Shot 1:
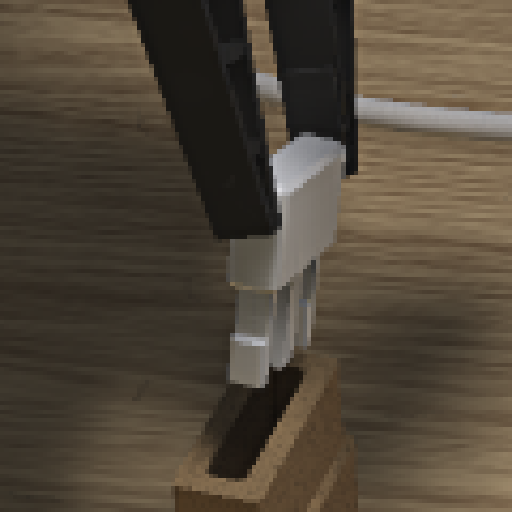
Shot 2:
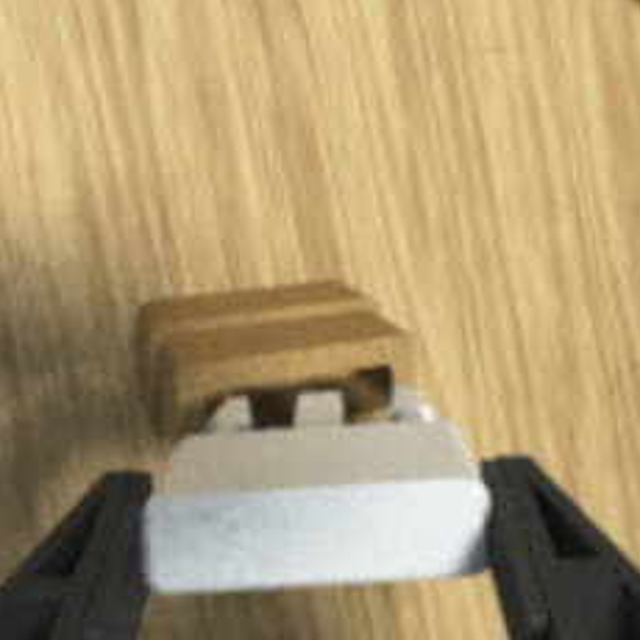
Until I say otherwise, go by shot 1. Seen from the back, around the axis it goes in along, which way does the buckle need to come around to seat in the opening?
Clockwise
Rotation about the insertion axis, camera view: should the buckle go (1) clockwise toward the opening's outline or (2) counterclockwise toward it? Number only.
1
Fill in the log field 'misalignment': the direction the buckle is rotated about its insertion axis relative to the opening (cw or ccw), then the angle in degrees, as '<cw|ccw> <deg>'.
ccw 2.0
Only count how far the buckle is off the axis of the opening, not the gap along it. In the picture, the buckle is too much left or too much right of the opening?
Too much right
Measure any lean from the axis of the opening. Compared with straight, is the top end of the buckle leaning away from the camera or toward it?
Away
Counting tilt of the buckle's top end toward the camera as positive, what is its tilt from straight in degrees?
-18.2°
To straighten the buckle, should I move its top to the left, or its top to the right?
Top to the left
